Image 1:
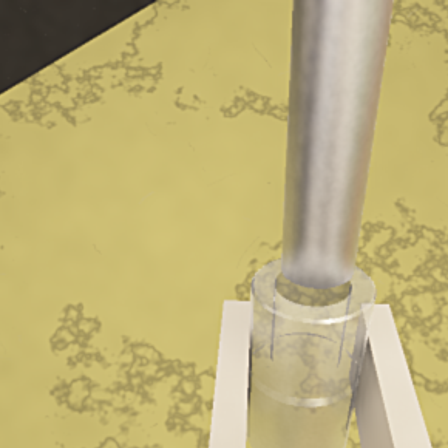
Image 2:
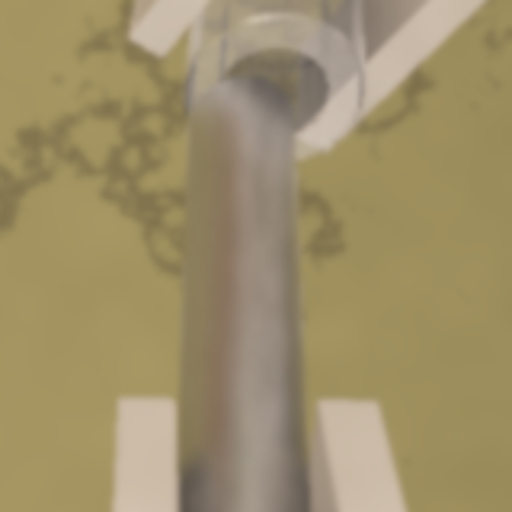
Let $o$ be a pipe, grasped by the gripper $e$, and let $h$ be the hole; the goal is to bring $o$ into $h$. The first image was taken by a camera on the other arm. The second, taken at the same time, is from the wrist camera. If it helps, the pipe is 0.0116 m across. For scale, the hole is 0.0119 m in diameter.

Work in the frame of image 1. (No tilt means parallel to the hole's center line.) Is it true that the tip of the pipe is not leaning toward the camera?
Yes
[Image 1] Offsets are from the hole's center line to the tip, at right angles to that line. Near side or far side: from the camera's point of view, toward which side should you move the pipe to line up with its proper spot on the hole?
Near side
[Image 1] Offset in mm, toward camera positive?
-4 mm
